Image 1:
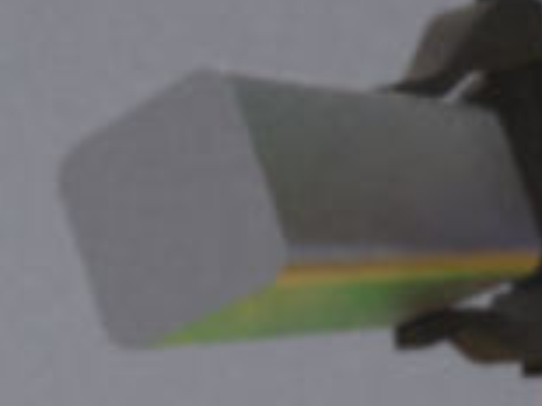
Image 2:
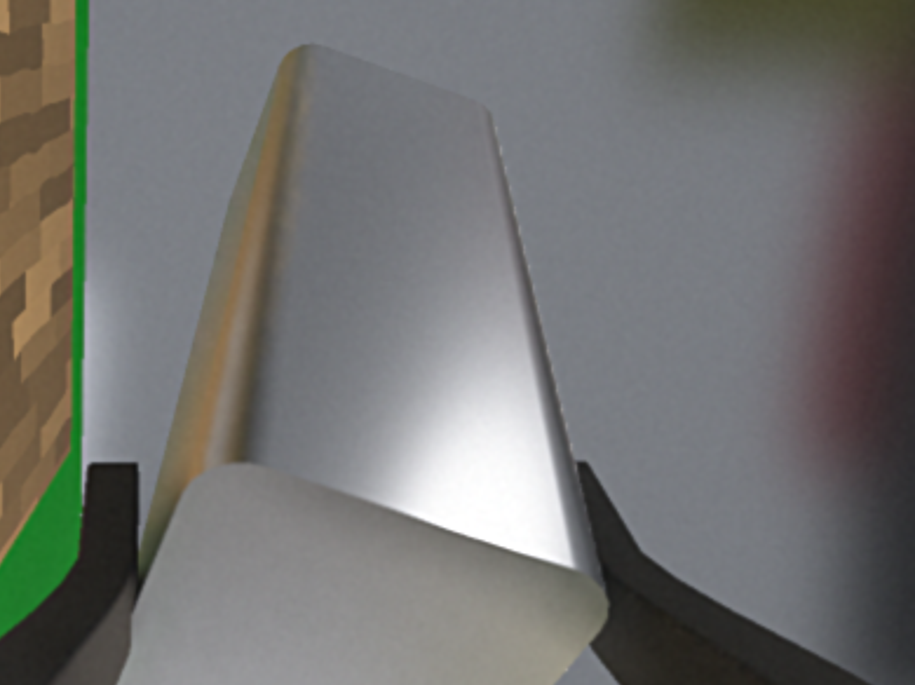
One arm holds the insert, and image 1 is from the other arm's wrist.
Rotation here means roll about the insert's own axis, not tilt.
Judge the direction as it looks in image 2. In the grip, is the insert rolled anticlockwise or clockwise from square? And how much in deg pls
clockwise, 16 degrees

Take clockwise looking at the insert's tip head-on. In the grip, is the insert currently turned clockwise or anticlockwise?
anticlockwise

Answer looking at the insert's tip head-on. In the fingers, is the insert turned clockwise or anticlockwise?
anticlockwise
